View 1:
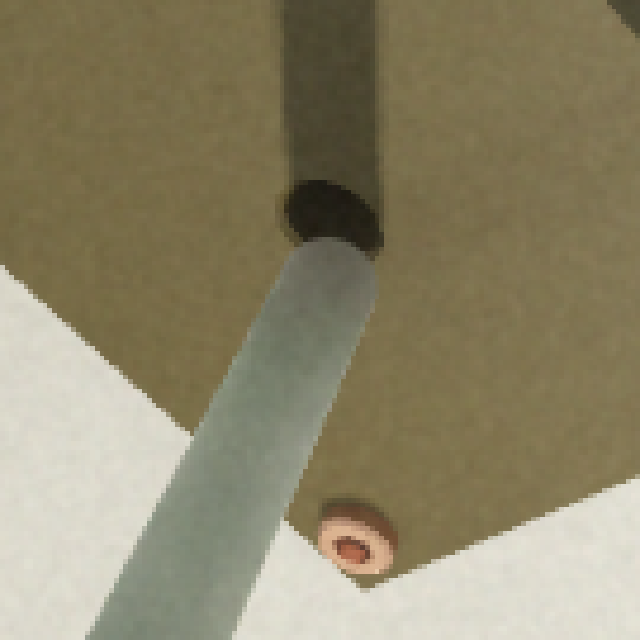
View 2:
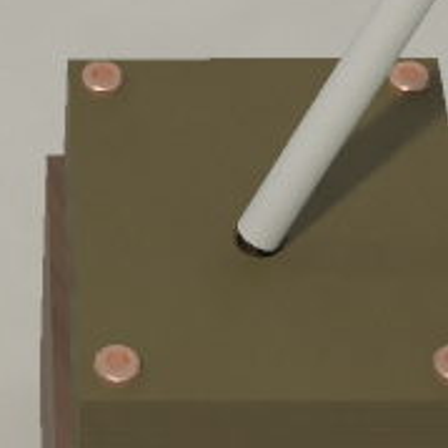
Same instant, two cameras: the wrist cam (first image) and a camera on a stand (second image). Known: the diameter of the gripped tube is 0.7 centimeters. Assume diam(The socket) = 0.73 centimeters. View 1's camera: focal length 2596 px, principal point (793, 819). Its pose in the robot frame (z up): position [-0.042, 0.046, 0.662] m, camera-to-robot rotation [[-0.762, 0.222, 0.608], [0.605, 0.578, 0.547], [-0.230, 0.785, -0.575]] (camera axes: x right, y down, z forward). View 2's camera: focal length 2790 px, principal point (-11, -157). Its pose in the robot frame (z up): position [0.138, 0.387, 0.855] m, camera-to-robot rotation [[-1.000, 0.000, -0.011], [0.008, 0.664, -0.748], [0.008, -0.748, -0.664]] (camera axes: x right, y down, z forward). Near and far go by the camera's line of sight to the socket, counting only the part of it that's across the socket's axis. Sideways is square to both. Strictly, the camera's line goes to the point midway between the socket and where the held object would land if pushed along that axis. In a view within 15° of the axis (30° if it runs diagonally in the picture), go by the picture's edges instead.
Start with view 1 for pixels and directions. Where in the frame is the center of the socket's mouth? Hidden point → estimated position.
(329, 224)
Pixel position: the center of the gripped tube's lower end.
(330, 283)
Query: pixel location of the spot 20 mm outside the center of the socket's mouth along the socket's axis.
(233, 412)
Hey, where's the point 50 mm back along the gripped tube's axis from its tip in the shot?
(195, 565)
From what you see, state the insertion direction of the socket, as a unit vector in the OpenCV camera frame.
[0.23, -0.79, 0.58]
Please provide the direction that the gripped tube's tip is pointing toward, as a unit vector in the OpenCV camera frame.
[0.00, -0.50, 0.86]
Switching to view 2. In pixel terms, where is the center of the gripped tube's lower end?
(257, 234)
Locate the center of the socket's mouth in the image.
(260, 236)
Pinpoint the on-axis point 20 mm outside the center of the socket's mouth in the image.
(269, 148)
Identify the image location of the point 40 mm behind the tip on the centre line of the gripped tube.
(384, 34)
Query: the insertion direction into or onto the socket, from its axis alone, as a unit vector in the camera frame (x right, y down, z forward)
[-0.01, 0.75, 0.66]
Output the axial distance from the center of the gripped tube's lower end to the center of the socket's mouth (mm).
3.5 mm
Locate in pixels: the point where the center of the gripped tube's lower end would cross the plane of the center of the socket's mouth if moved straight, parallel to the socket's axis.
(256, 249)
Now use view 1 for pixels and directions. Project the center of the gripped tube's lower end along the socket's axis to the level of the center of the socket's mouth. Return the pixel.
(346, 252)
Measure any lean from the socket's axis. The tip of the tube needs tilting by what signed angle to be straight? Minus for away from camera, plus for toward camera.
+26.9°
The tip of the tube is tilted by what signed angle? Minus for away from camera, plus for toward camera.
-26.9°
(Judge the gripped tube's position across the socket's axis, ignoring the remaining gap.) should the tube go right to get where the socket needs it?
no
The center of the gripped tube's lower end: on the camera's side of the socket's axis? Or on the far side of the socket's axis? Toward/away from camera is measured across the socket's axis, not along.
far side
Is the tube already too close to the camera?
No
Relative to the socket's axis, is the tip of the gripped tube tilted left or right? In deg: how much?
left, 0.2°
